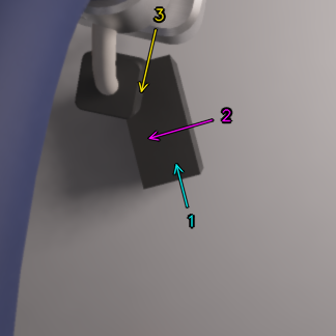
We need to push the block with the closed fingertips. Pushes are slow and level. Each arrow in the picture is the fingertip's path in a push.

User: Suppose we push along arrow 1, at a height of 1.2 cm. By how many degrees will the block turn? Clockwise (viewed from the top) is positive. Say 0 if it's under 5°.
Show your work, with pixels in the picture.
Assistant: The push goes from (187, 206) to (176, 164).
In the picture, it goes mostly up.
The center of mass is at (161, 121).
The push's line passes through the center of mass.
Pushing up, through the center of mass, slides it with almost no turn.
Answer: 0
